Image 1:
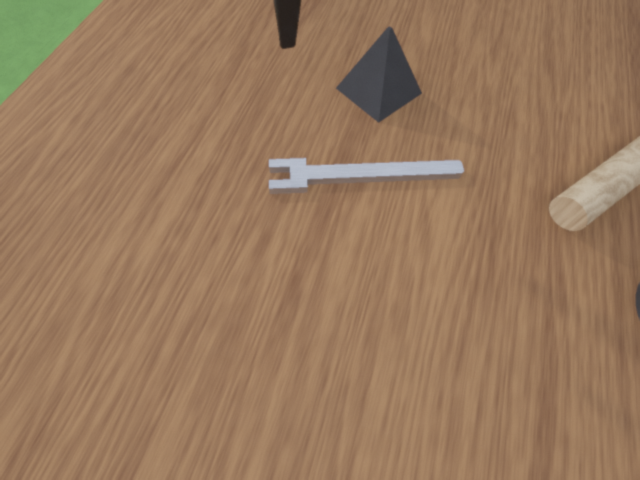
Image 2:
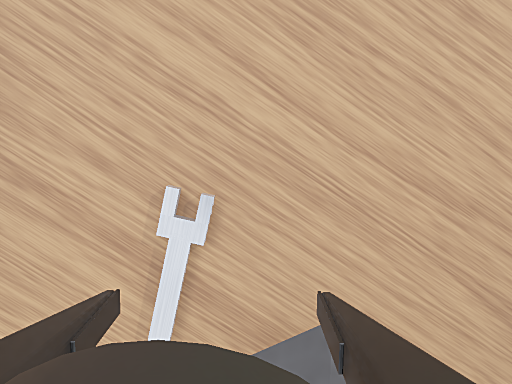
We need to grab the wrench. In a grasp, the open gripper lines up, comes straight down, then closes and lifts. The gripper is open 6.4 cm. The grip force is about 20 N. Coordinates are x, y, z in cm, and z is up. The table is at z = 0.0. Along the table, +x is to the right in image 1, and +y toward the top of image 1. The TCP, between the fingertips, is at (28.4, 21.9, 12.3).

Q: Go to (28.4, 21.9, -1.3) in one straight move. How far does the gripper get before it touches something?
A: About 11.6 cm
